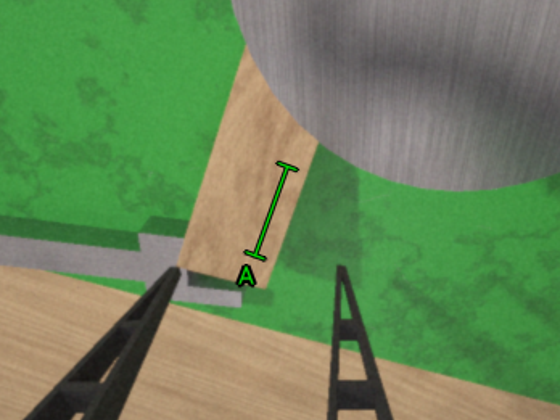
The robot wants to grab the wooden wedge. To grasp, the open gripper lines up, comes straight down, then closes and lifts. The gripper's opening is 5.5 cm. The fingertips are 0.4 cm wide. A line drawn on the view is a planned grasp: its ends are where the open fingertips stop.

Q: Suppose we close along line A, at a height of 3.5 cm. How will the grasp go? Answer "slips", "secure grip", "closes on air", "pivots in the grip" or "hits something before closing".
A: hits something before closing
